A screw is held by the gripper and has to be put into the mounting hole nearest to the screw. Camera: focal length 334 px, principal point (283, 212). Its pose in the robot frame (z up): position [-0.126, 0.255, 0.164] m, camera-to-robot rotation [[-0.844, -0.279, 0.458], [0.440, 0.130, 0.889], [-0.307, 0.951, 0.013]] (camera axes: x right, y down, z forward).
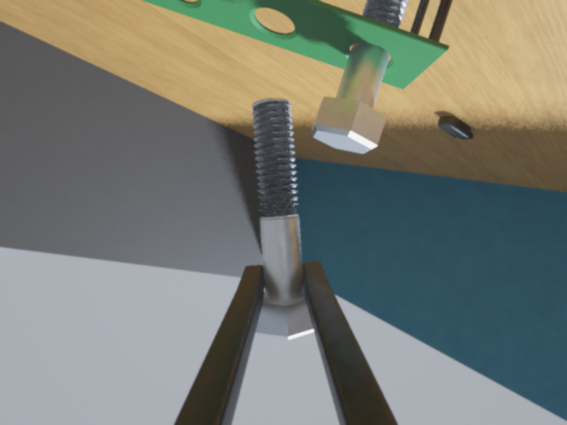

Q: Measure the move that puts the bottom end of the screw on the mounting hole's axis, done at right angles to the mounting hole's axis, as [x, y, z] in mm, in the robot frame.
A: [9.2, -5.6, 0.0]
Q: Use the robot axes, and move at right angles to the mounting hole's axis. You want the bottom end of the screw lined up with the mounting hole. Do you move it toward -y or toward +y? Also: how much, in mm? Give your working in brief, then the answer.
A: Move to the right ≈ -10.7 mm, along [-0.80, 0.60, 0.00]
Move further from the camera ≈ 1.0 mm, along [0.60, 0.80, 0.00]
y: -10.7 × 0.6 + 1.0 × 0.8 = -5.6 mm
Final answer: 5.6 mm -y
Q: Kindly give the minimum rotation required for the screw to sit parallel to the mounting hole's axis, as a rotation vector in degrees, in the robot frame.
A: [10, 20, 0]
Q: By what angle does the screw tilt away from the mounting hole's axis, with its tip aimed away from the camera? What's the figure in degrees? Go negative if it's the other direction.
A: 4
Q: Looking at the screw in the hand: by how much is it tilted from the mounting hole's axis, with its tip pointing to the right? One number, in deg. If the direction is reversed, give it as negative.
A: -22
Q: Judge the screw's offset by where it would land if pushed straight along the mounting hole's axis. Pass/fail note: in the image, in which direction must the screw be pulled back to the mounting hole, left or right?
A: Left
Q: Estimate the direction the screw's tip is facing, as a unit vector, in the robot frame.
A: [0.33, -0.17, -0.93]
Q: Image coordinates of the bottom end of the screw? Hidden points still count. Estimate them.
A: (271, 103)
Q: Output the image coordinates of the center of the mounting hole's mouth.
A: (273, 24)
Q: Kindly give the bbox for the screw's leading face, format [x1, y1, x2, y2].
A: [253, 97, 289, 109]
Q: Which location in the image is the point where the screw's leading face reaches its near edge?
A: (273, 97)
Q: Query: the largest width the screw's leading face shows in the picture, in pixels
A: 37
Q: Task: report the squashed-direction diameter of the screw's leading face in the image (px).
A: 12
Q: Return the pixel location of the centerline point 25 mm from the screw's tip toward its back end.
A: (274, 154)
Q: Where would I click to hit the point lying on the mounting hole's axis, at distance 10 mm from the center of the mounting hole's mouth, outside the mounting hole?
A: (267, 44)
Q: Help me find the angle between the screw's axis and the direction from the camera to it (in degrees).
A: 72
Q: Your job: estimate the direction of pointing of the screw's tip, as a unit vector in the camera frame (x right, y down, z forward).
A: [-0.07, -1.00, -0.01]
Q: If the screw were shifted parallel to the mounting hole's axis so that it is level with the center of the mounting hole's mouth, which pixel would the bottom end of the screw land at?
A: (294, 32)
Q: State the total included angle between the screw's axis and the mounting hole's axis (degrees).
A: 22
